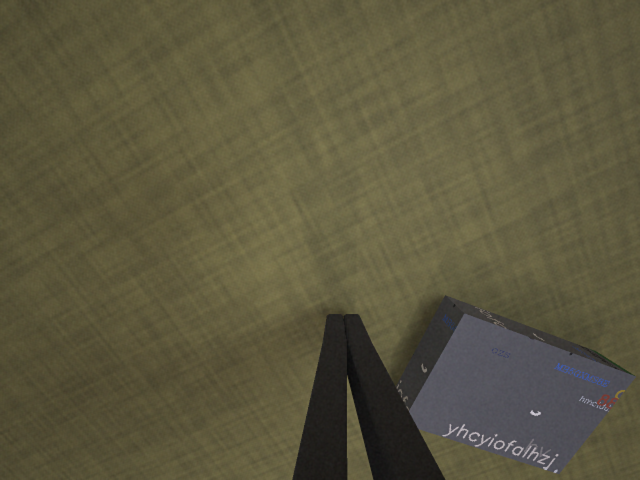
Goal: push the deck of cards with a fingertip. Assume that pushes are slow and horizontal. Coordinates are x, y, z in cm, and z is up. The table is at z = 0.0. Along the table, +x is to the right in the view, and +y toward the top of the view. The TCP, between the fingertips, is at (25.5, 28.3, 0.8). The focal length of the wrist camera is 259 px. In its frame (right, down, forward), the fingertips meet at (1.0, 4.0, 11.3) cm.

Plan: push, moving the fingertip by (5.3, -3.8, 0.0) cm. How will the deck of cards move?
It slides, and turns counterclockwise by about 25° (seen from above).

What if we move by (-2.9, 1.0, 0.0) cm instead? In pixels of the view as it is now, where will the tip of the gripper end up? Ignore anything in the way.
(275, 310)
